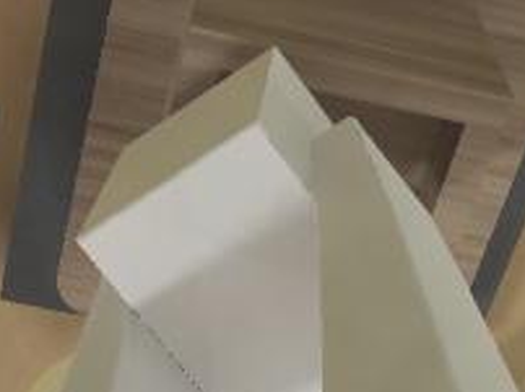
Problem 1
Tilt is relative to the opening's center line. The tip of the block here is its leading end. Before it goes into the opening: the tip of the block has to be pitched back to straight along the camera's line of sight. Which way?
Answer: Toward the lens
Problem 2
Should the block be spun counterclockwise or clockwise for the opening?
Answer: Counterclockwise
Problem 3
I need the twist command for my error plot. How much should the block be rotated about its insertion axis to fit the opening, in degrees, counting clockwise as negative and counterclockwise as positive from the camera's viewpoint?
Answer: 40°
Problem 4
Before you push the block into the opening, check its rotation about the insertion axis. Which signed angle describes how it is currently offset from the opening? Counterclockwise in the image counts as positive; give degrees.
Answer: -40°
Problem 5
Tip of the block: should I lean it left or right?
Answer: Left.
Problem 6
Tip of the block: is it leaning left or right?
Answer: Right.
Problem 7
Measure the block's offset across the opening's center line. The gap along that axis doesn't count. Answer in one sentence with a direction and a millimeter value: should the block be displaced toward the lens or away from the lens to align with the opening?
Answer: It should be displaced 1.6 mm away from the lens.
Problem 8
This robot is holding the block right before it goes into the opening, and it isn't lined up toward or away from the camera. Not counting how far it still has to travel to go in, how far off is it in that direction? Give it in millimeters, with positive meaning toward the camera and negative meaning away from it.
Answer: +1.6 mm
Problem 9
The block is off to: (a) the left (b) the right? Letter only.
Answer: a
